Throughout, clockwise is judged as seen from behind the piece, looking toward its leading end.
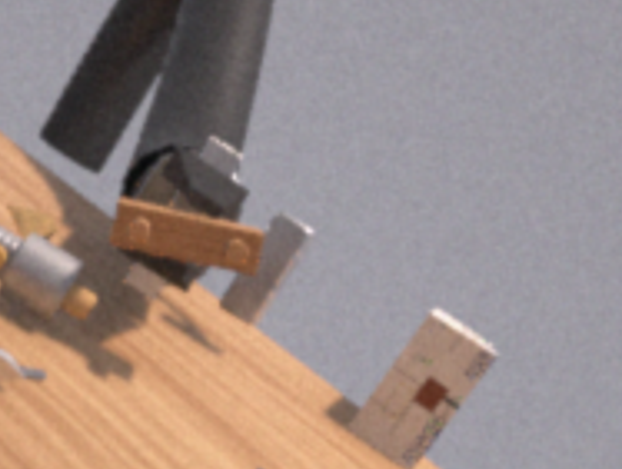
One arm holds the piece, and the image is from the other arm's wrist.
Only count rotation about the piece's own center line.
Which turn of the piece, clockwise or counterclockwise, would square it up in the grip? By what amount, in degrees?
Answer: counterclockwise, 19 deg
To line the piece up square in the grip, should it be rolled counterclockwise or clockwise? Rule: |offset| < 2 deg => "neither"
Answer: counterclockwise
